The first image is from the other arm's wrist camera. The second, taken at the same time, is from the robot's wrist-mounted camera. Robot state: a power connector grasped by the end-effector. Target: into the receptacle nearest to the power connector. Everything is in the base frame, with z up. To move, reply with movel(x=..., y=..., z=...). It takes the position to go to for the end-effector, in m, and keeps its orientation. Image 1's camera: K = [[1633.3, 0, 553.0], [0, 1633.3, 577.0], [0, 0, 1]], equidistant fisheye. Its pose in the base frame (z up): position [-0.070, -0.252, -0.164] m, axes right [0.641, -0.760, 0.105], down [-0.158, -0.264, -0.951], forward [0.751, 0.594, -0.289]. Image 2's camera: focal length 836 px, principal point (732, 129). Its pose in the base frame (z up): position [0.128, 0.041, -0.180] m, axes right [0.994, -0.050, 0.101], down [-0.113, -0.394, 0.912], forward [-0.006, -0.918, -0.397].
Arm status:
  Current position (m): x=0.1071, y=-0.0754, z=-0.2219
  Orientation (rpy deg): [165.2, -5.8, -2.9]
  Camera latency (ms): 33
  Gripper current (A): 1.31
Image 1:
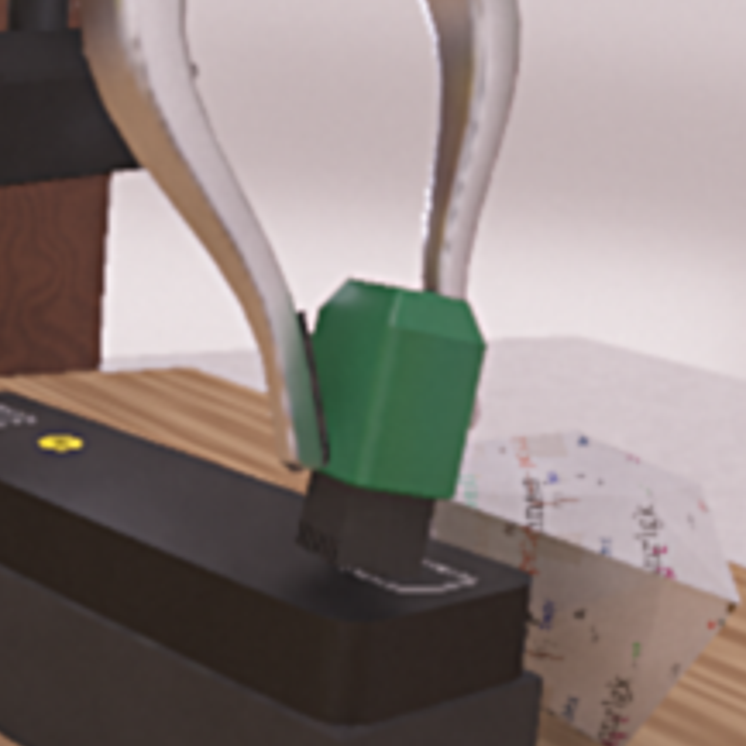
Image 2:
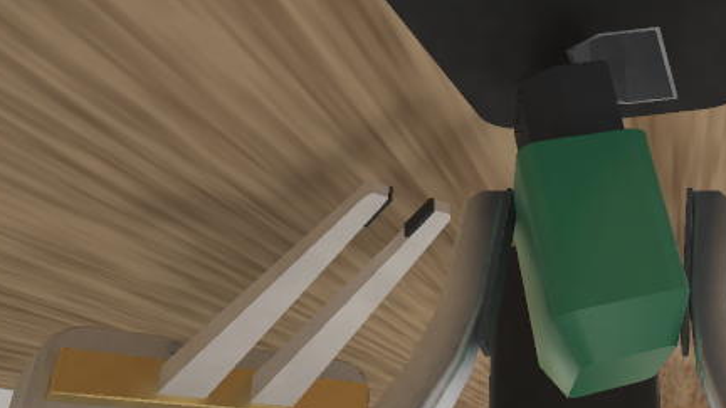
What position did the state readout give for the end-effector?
x=0.1071, y=-0.0754, z=-0.2219
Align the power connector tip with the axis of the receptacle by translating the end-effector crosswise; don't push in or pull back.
movel(x=0.1180, y=-0.0742, z=-0.2219)
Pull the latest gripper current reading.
1.31 A
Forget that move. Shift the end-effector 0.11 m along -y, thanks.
movel(x=0.1071, y=-0.1854, z=-0.2219)
